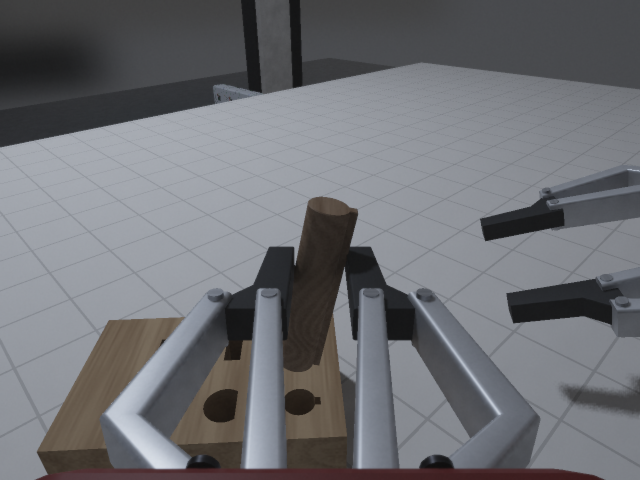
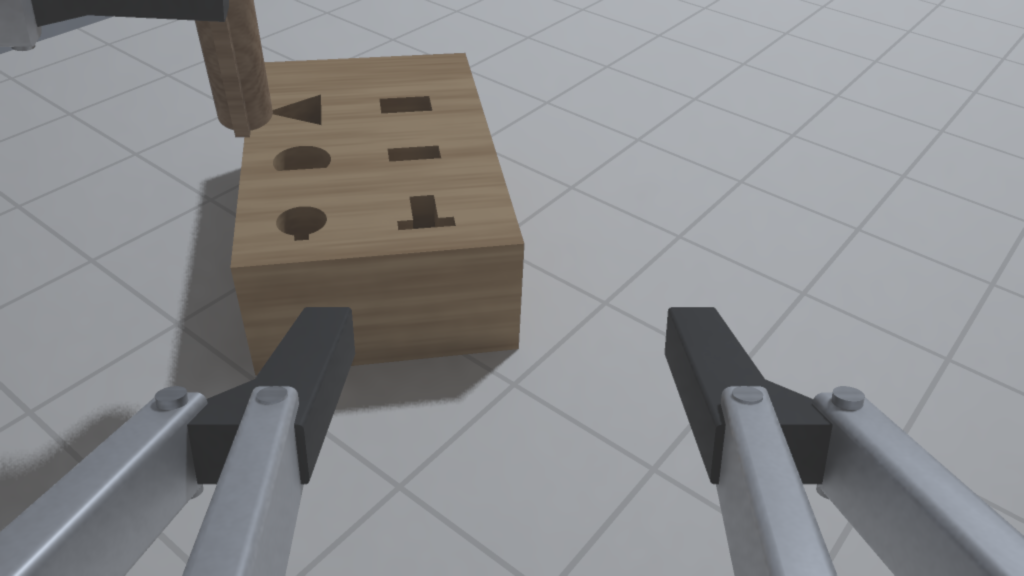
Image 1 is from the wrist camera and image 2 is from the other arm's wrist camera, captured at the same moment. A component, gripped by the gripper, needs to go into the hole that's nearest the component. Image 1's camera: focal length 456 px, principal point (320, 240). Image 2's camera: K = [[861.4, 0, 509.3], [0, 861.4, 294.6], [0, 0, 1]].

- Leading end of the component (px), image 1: (295, 359)
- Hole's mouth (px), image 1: (299, 401)
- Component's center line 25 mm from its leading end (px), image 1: (306, 309)
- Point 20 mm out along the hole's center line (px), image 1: (297, 370)
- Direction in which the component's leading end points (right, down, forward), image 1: [-0.19, 0.87, 0.46]
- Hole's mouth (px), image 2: (301, 220)
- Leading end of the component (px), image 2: (245, 114)
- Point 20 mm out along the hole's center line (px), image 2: (292, 164)
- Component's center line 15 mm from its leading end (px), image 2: (236, 69)
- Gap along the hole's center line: 37 mm
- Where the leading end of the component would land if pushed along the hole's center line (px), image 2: (265, 222)
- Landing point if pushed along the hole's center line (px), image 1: (298, 420)
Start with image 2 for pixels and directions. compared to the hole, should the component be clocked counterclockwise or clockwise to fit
counterclockwise
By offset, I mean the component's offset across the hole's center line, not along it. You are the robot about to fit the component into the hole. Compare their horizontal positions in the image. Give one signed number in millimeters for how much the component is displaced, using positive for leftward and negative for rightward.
+11 mm
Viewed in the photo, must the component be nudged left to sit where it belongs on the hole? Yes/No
No
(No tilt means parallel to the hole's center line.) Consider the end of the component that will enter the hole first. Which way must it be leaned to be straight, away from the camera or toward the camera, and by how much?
Toward the camera, 12°
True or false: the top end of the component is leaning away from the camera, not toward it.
False
